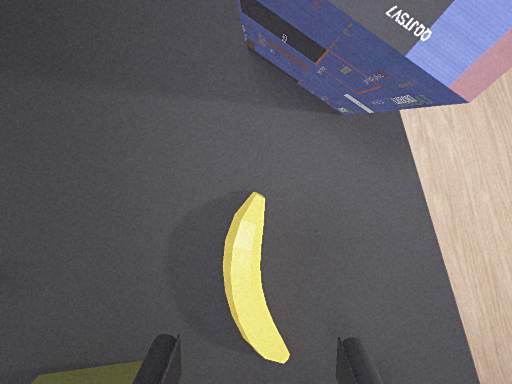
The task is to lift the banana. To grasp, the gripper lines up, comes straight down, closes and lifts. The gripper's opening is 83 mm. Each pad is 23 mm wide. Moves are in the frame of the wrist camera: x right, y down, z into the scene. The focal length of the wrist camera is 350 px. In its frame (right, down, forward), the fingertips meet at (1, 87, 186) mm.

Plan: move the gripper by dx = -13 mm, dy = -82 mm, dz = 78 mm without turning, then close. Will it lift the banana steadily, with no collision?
No.

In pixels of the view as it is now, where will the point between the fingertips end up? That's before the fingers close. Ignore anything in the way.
(240, 198)

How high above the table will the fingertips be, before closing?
11 mm
